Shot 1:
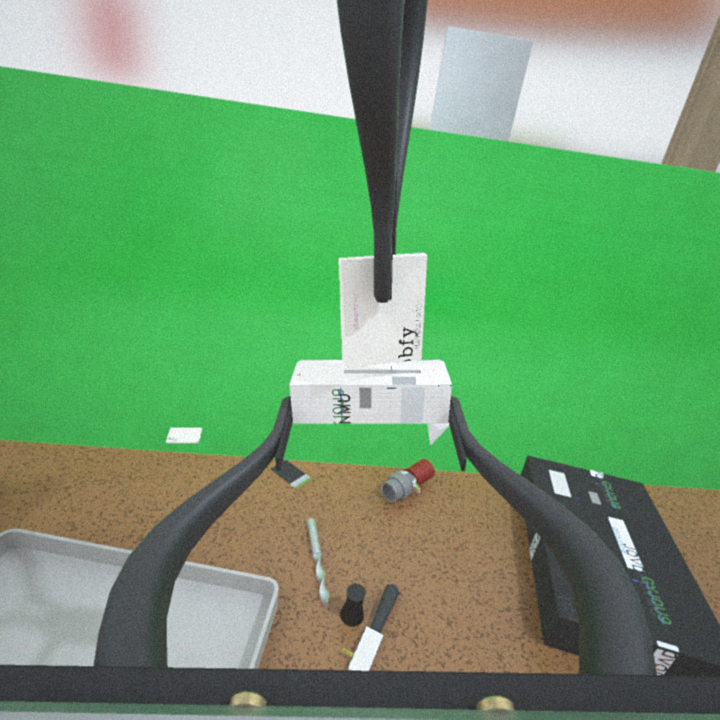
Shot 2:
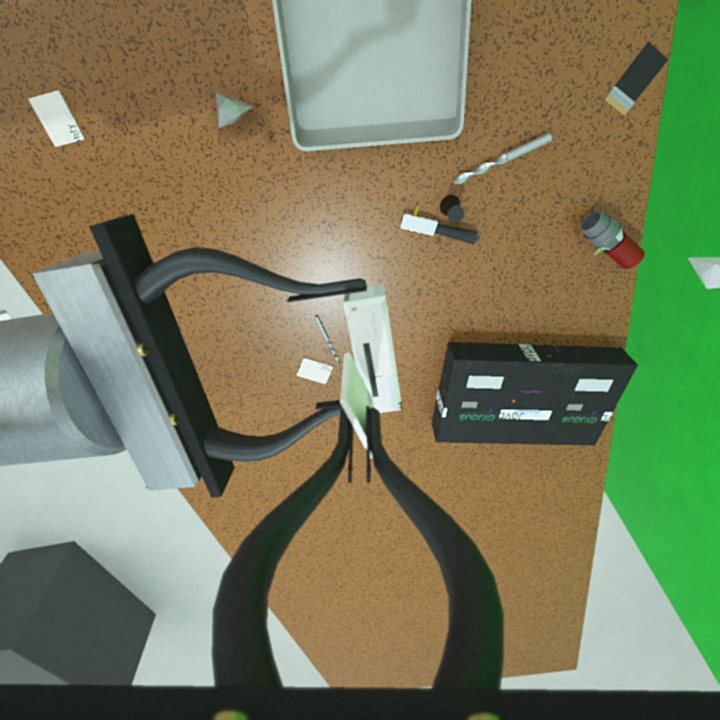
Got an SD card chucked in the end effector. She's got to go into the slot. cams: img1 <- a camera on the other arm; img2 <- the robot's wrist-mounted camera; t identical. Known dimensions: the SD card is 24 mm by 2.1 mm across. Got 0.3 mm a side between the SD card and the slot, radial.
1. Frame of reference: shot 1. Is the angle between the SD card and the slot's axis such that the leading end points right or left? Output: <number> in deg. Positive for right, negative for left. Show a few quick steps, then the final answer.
Leading end at [382, 362]
10 mm back along its center line: [382, 332]
If it were straight, that would be at [382, 332]
The difference has a component of 0.0 px left
At about 3.43 px/mm, that's 0.0 / 3.43 = 0.0 mm
Its tail end leans asin(0.0 / 10) = 0° that way
So: 0
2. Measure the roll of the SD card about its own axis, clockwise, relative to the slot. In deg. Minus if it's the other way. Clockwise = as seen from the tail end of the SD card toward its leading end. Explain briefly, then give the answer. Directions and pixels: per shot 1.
Across its leading end, its midline runs from [343, 367] to [419, 358]
Matched to the slot, that would run from [342, 362] to [422, 362]
So it's rolled about 14° counterclockwise
So: -14
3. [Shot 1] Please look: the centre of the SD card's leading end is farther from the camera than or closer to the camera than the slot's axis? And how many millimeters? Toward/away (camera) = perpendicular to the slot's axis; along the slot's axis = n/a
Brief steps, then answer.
Shot 1: leading end at [382, 362], slot at [382, 371]
Shot 2: leading end at [359, 378], slot at [371, 371]
Let g be the gap along the axis, d the offset away from shot 1's camera, and s the offset to the right in shot 1
s ≈ -0.1 mm
In shot 1 it looks 2.6 mm out along the axis: 0.89 g + 0.46 d = 2.6
In shot 2 it looks -4.4 mm across the axis (right is positive): 1.0 d + 0.09 s = -4.4
Solving: g = 5.2 mm, d = -4.4 mm
So: 4.4 mm closer
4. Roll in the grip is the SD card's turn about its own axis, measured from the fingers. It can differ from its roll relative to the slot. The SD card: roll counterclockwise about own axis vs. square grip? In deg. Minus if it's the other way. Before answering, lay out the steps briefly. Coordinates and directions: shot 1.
Across its leading end, its midline runs from [343, 367] to [419, 358]
Square in the fingers, that would run from [343, 359] to [422, 365]
So it's rolled about 24° counterclockwise
So: 24
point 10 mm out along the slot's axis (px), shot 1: [382, 342]
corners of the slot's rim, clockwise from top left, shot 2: [362, 343], [369, 342], [379, 396], [372, 397]
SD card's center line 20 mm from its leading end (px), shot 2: [359, 408]
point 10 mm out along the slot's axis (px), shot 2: [371, 384]
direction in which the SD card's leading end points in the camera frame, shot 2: [0.01, -0.46, 0.89]
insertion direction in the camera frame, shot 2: [0.01, -0.46, 0.89]
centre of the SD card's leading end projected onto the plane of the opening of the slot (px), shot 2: [359, 372]
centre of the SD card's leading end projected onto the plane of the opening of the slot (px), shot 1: [382, 378]
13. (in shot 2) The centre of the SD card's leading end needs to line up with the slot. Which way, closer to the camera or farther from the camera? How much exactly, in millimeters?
0.5 mm closer
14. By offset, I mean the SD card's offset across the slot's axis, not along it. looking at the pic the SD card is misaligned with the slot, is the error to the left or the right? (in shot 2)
to the left
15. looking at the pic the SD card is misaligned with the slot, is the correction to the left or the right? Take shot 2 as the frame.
to the right
